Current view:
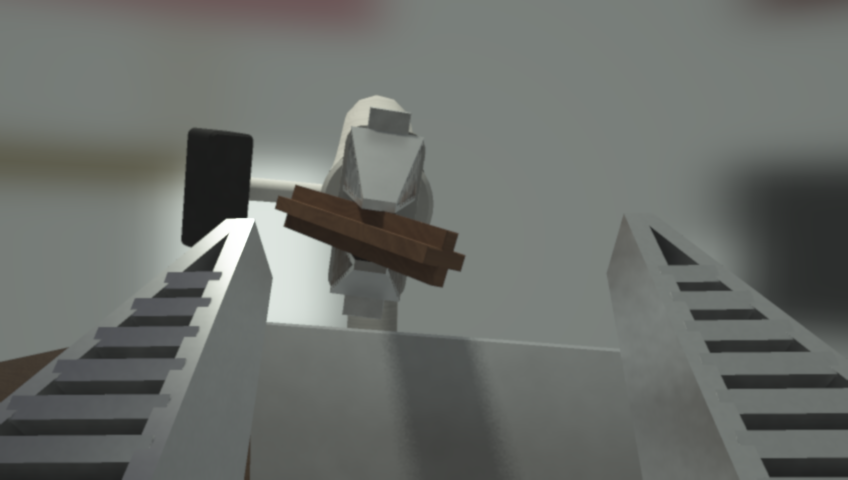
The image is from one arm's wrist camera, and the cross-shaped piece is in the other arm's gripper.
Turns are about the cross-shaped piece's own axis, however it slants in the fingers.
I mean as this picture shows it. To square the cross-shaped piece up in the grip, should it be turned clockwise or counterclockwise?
Counterclockwise
